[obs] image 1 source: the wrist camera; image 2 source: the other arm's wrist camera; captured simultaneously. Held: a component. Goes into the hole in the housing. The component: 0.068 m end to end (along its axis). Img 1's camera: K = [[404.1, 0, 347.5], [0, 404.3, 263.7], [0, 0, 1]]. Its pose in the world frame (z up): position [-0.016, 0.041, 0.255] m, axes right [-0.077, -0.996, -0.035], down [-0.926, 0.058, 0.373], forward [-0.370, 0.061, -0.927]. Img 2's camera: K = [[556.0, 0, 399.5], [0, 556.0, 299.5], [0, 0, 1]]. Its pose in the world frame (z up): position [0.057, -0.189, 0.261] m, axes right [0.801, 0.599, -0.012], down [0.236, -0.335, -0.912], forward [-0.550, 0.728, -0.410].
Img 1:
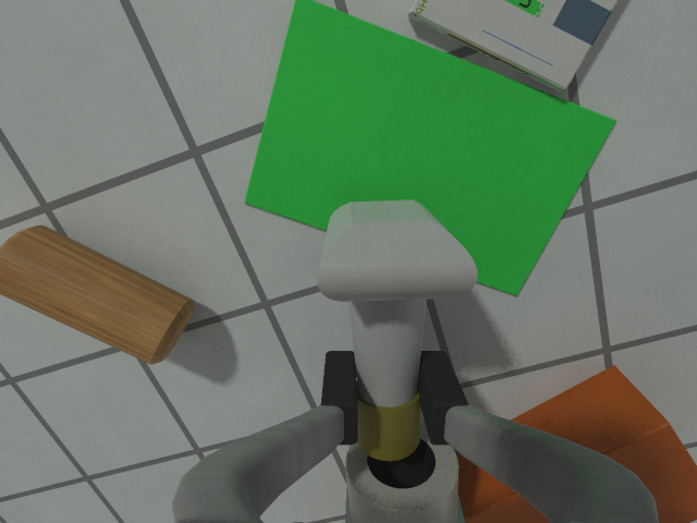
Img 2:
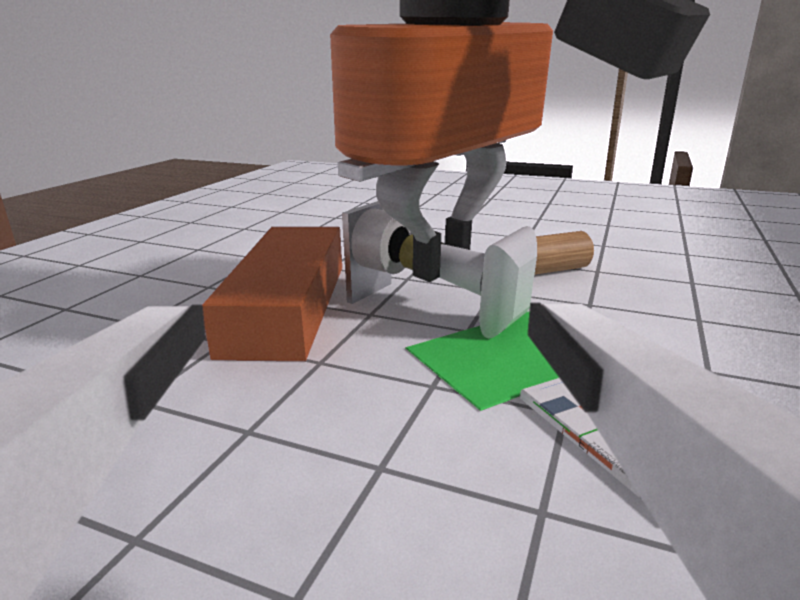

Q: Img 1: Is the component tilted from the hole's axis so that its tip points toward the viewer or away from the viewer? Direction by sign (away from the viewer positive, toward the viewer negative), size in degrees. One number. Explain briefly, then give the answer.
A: Tip at (387, 437)
50 mm back along its center line: (386, 279)
If it were straight, that would be at (379, 284)
The difference has a component of 4.9 px away from the viewer
At about 1.64 px/mm, that's 4.9 / 1.64 = 3.0 mm
Its rear end leans asin(3.0 / 50) = 3° that way, so its tip points toward the viewer
Answer: -3
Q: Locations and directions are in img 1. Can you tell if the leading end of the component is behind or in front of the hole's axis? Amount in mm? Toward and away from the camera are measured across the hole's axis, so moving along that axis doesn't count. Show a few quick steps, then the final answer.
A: Img 1: tip at (387, 437), hole at (401, 458)
Img 2: tip at (410, 250), hole at (399, 244)
Let g be the gap along the axis, d the offset away from img 1's camera, and s the offset to the right in img 1
s ≈ -3.6 mm
In img 1 it looks 5.5 mm out along the axis: 0.67 g + 0.74 d + 0.02 s = 5.5
In img 2 it looks 2.0 mm across the axis (down is positive): 0.94 d + 0.35 s = 2.0
Solving: g = 4.5 mm, d = 3.5 mm
Answer: behind, 3.5 mm
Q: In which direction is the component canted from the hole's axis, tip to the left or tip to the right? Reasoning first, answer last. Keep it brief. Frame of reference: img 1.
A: Tip at (387, 437)
50 mm back along its center line: (386, 279)
If it were straight, that would be at (379, 284)
The difference has a component of 7.2 px to the right
At about 3.95 px/mm, that's 7.2 / 3.95 = 1.8 mm
Its rear end leans asin(1.8 / 50) = 2° that way, so its tip points to the left
Answer: left
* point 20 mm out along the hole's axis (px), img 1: (398, 403)
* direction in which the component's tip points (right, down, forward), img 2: [-0.78, -0.30, 0.55]
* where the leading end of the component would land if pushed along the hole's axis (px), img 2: (403, 249)
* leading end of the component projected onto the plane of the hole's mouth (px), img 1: (388, 449)
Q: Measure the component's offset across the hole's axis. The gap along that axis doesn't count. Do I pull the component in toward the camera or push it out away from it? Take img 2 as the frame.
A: Pull it in toward the camera, 4.6 mm.
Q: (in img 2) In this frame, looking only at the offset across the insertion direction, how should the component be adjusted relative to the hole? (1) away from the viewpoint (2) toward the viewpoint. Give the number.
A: 2
